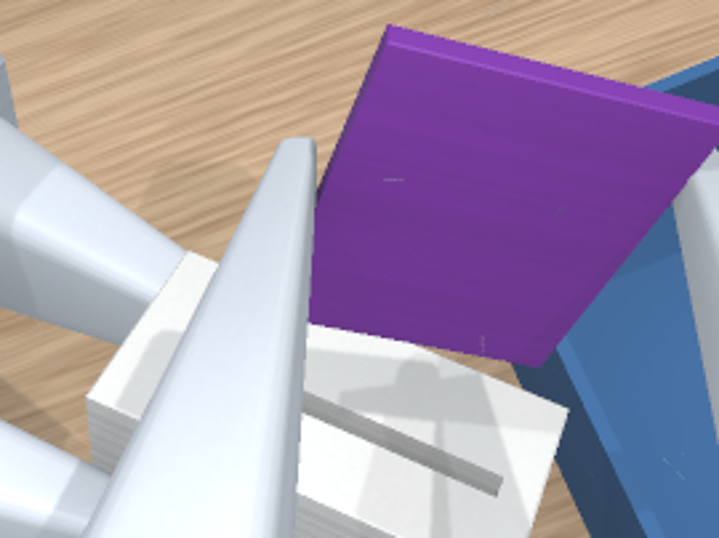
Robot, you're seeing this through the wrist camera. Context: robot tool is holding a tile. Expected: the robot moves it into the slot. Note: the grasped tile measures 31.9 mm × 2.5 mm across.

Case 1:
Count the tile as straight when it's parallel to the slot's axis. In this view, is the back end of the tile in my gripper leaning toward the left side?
No
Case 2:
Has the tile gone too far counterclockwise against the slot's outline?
Yes
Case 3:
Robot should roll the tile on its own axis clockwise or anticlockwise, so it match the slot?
clockwise
